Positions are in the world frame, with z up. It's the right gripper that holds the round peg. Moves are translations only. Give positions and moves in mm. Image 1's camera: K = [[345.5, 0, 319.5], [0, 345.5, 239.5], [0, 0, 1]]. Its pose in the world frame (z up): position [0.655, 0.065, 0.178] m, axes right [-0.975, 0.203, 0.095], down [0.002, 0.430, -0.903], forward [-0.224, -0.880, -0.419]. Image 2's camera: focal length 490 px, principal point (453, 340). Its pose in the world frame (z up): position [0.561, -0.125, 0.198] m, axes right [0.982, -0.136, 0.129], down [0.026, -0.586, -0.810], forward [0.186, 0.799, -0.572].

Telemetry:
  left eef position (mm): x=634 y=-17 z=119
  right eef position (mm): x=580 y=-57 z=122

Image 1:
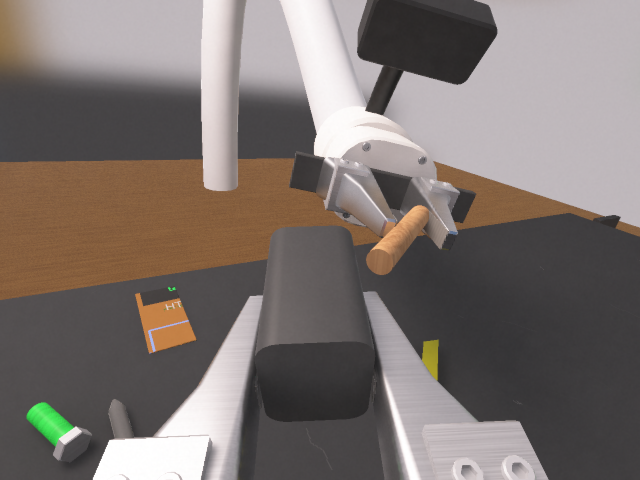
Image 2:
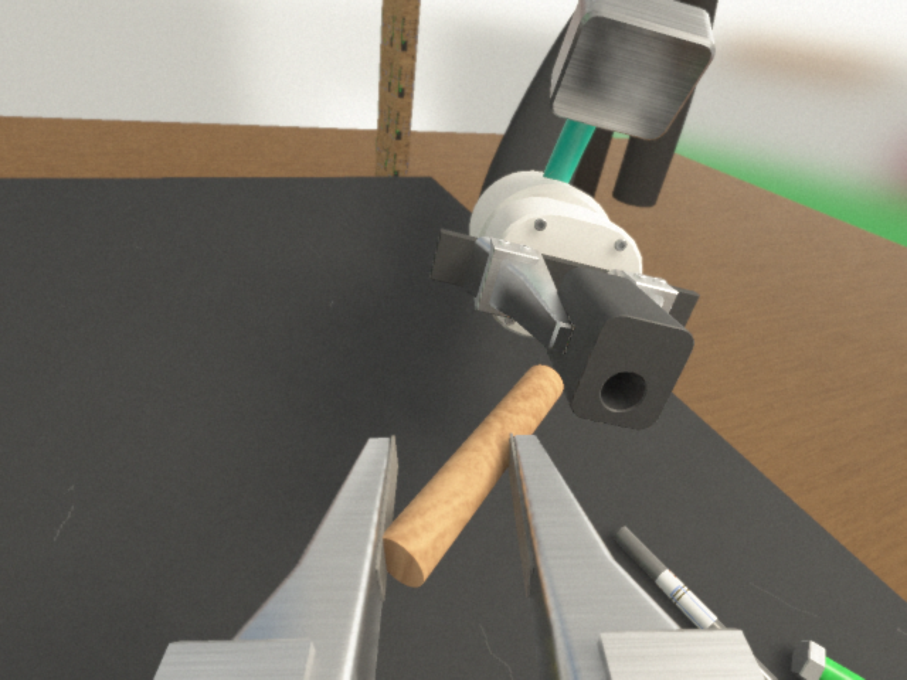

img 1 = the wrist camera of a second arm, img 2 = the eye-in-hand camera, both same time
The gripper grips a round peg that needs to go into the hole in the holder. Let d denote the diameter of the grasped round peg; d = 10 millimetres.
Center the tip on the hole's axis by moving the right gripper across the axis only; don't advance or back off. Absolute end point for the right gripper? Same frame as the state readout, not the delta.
x=603 y=-61 z=119
